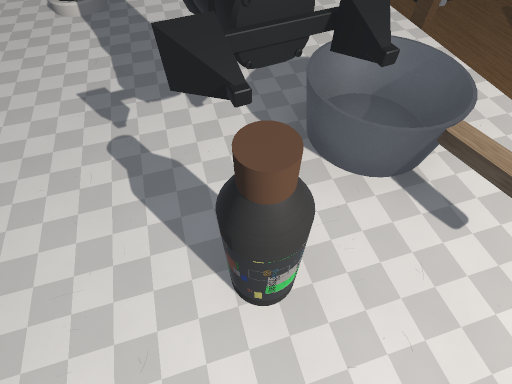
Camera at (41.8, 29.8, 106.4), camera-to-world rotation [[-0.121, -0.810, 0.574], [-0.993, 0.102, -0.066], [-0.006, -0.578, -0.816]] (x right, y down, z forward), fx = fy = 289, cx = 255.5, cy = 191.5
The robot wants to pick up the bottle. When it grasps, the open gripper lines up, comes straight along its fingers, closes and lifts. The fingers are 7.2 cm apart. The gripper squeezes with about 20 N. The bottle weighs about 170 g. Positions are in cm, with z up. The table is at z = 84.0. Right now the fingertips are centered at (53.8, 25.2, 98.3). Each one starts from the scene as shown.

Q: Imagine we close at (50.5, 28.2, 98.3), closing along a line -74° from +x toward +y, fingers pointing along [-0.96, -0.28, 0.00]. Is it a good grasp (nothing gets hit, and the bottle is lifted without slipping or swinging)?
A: No.

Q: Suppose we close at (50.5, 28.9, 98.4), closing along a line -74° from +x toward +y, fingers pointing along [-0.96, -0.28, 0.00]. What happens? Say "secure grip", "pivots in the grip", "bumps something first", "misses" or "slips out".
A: slips out

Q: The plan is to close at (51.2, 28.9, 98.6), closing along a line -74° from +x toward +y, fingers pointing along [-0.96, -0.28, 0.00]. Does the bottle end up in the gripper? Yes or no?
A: No

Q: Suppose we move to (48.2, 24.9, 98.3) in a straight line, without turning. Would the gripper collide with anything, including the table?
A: Yes.

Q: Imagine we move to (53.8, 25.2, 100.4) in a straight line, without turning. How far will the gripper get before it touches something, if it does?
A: All the way
